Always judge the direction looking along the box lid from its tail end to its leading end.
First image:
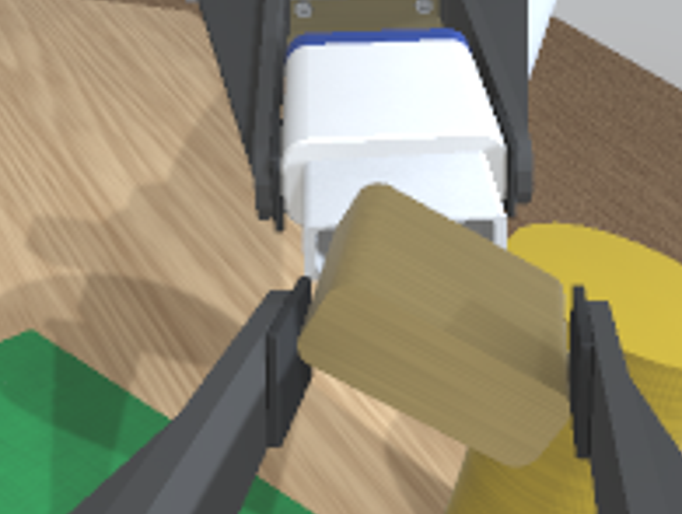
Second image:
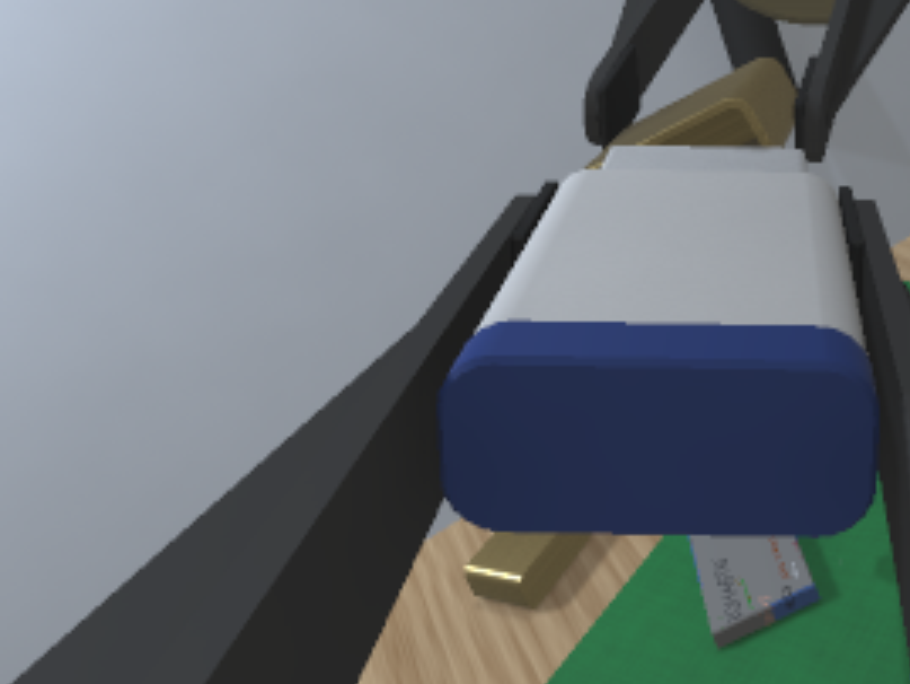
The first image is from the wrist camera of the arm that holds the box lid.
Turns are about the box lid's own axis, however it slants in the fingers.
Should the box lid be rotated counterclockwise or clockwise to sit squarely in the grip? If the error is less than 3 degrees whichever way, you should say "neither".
counterclockwise
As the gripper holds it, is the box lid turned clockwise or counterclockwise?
clockwise
